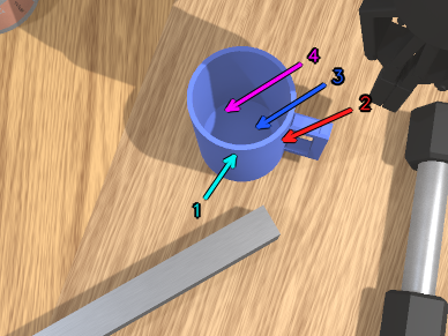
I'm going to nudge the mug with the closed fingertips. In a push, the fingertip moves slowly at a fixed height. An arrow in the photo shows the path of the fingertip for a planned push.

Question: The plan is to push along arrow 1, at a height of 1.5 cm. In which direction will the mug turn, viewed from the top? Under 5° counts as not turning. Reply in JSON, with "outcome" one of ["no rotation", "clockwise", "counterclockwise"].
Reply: {"outcome": "no rotation"}

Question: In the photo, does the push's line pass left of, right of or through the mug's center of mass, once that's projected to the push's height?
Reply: Through it

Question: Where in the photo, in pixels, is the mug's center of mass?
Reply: (249, 125)

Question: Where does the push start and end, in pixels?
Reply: From (205, 197) to (234, 156)
